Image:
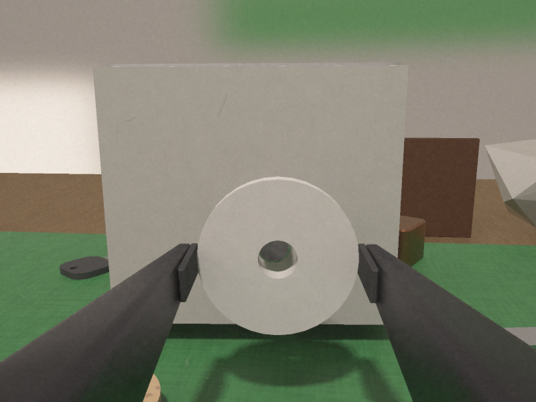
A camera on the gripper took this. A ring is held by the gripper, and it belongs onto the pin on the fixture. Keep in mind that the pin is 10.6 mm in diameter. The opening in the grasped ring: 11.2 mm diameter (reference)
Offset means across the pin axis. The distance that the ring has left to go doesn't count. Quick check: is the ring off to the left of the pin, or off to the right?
It's off to the right.
